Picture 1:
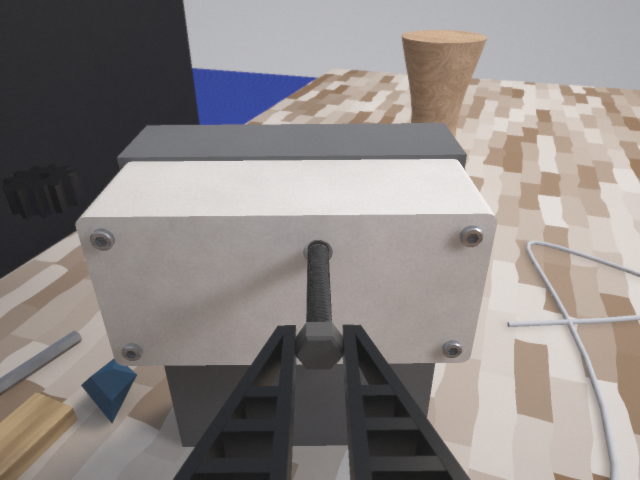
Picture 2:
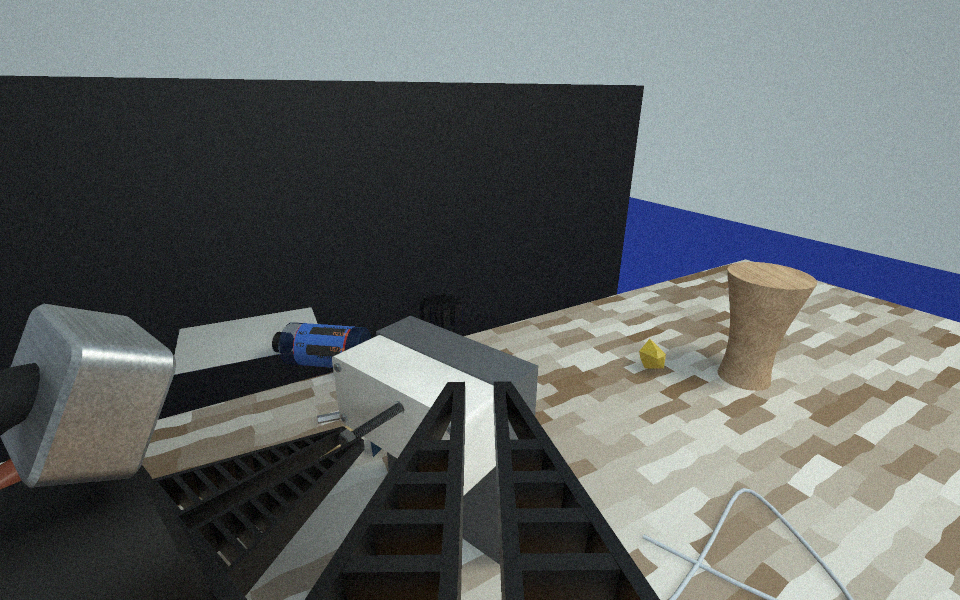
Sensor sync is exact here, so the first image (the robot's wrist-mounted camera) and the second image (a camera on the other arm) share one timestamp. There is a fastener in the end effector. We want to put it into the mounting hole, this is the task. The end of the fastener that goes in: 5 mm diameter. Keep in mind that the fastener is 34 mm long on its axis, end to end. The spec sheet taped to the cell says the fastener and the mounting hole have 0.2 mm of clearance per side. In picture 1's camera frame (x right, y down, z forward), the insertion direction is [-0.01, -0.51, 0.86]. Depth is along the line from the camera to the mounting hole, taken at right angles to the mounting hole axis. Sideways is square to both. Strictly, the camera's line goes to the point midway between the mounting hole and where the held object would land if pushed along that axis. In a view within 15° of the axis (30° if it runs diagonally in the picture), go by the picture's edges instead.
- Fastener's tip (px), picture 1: [318, 252]
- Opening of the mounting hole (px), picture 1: [318, 252]
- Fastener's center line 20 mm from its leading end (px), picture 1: [318, 306]
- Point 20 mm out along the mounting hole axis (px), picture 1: [318, 306]
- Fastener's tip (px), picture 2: [399, 407]
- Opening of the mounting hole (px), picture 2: [399, 407]
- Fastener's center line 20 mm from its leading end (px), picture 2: [367, 427]
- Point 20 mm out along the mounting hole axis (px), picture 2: [367, 427]
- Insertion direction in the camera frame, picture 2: [0.62, -0.31, 0.72]
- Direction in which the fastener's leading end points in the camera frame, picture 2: [0.62, -0.31, 0.72]
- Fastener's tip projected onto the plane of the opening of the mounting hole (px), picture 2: [399, 407]
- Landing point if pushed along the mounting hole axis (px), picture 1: [318, 252]
